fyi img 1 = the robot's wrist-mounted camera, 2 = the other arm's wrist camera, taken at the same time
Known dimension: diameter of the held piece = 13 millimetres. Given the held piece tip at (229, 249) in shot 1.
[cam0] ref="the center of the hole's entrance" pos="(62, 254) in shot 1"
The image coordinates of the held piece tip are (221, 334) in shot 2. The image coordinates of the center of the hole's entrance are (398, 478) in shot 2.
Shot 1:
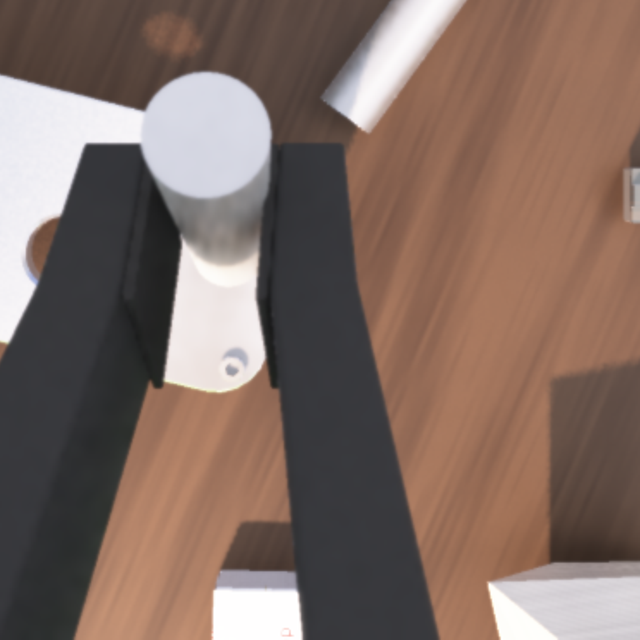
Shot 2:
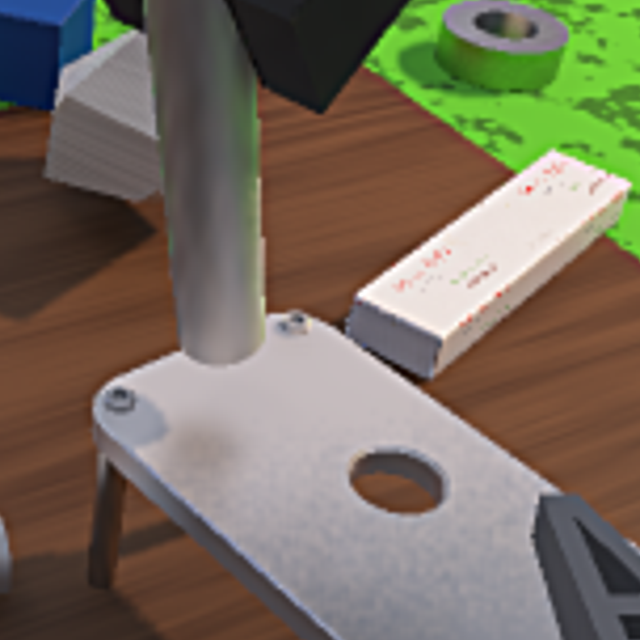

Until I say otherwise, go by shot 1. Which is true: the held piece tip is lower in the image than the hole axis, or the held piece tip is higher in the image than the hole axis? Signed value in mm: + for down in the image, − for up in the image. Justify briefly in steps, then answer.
Tip at (229, 249), hole at (62, 254)
Gap along the axis ≈ 10.5 mm
Pushed straight in, it lands at (234, 243)
Its miss has a component of 9.4 px up in the image
Scale that way ≈ 5.38 px/mm
Offset = 9.4 / 5.38 = 1.7 mm
=> -1.7
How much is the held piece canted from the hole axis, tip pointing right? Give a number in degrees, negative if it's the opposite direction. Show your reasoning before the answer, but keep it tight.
Tip at (229, 249)
50 mm back along its center line: (219, 202)
If it were straight, that would be at (196, 287)
The difference has a component of 23.2 px right
At about 7.49 px/mm, that's 23.2 / 7.49 = 3.1 mm
Its rear end leans asin(3.1 / 50) = 4° that way, so its tip points left
=> -4
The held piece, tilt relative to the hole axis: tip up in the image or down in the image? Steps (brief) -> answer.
Tip at (229, 249)
50 mm back along its center line: (219, 202)
If it were straight, that would be at (196, 287)
The difference has a component of 84.2 px up in the image
At about 7.42 px/mm, that's 84.2 / 7.42 = 11.3 mm
Its rear end leans asin(11.3 / 50) = 13° that way, so its tip points down in the image
=> down
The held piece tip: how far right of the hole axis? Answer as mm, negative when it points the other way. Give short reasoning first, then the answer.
Tip at (229, 249), hole at (62, 254)
Gap along the axis ≈ 10.5 mm
Pushed straight in, it lands at (234, 243)
Its miss has a component of 172.2 px right
Scale that way ≈ 5.44 px/mm
Offset = 172.2 / 5.44 = 31.7 mm
=> 31.7
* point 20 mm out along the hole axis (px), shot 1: (34, 266)
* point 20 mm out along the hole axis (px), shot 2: (431, 368)
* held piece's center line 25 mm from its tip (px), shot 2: (212, 200)
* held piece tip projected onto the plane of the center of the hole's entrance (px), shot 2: (212, 390)
